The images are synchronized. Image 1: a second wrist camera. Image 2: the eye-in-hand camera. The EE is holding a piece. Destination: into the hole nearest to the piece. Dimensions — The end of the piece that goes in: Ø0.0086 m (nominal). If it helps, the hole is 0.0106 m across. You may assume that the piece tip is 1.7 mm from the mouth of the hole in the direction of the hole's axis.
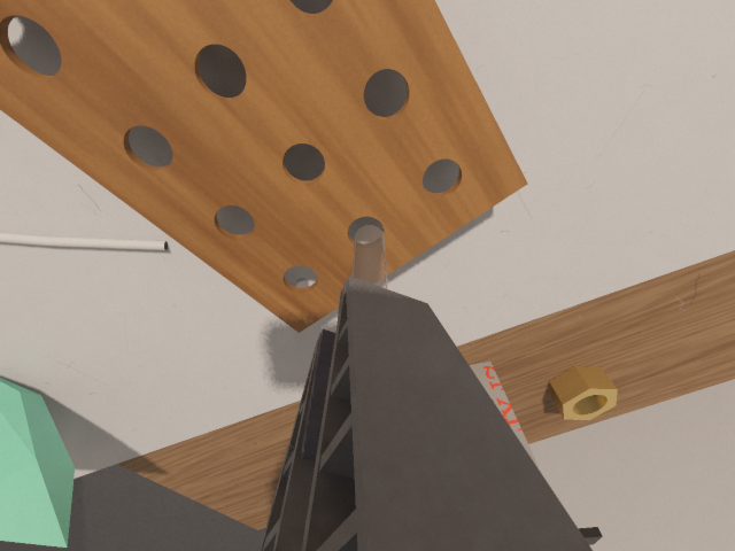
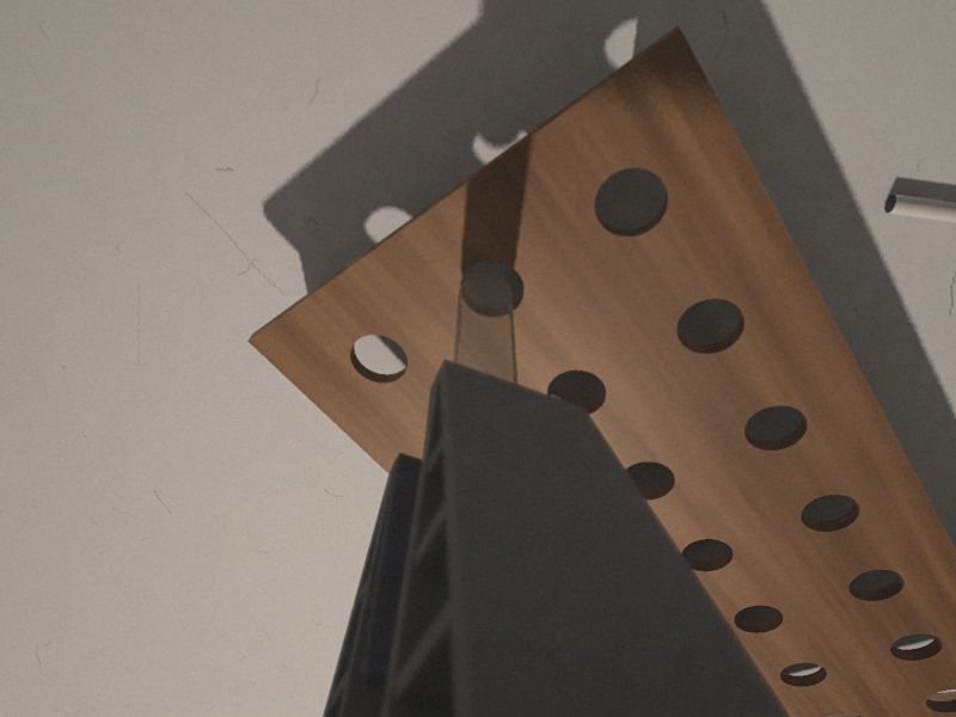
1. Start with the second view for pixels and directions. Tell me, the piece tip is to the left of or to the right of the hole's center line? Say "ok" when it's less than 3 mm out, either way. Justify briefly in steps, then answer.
Tip at x=485, y=292, hole at x=492, y=289
Gap along the axis ≈ 1.7 mm
Pushed straight in, it lands at x=486, y=287
Its miss has a component of 6.1 px to the left
Scale that way ≈ 6.09 px/mm
Offset = 6.1 / 6.09 = 1.0 mm
Answer: ok
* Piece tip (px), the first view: x=369, y=237
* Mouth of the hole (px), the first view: x=365, y=233
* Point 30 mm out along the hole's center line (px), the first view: x=377, y=300
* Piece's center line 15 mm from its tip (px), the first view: x=369, y=266
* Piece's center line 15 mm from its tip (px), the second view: x=485, y=344
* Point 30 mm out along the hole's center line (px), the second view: x=470, y=402
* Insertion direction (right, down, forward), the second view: [0.11, -0.56, 0.82]
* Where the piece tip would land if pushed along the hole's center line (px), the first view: x=369, y=234
